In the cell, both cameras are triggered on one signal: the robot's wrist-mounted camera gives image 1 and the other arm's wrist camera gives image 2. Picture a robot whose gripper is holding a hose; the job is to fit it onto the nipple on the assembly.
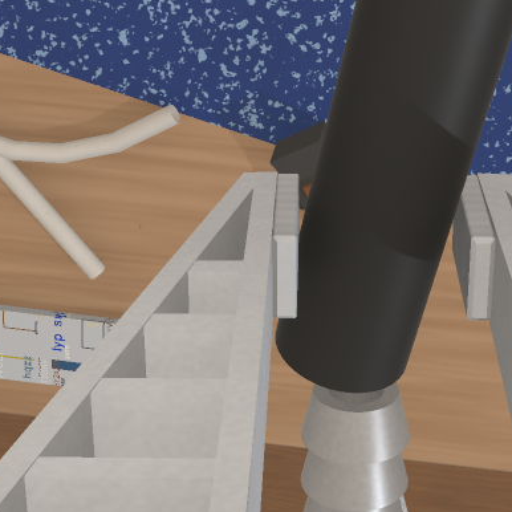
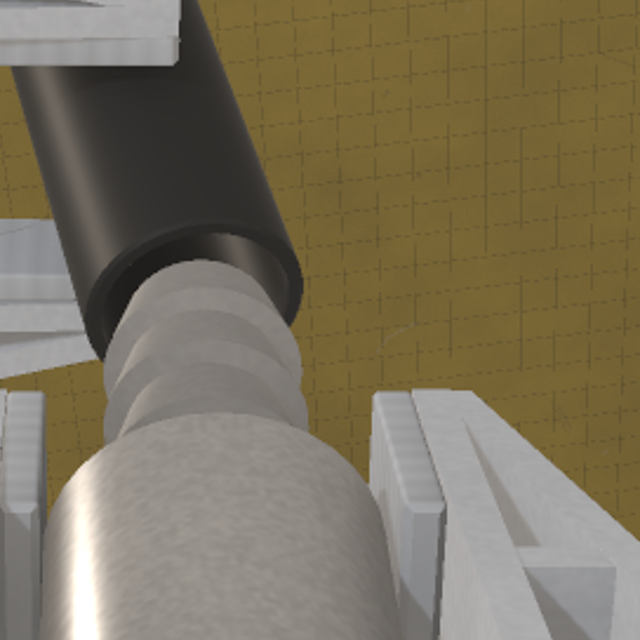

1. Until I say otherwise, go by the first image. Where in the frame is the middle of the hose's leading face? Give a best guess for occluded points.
(340, 348)

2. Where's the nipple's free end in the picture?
(356, 389)

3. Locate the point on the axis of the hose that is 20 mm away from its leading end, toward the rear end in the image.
(378, 213)

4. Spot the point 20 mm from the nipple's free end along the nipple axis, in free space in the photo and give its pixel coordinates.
(359, 239)

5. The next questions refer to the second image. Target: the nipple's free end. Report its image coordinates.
(199, 326)

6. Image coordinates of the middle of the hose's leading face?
(195, 308)

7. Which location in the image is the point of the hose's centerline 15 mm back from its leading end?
(152, 179)

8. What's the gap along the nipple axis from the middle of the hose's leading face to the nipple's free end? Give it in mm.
5.7 mm

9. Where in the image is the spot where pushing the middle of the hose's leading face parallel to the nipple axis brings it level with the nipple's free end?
(198, 349)

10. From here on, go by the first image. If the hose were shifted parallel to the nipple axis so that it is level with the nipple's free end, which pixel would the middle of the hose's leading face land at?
(340, 389)

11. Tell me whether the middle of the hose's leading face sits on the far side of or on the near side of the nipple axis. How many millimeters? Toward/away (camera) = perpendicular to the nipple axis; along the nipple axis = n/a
0.1 mm to the near side

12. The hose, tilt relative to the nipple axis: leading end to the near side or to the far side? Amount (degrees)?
11.1° to the far side

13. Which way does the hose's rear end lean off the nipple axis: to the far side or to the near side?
near side

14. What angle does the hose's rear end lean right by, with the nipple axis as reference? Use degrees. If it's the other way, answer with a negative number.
+11.6
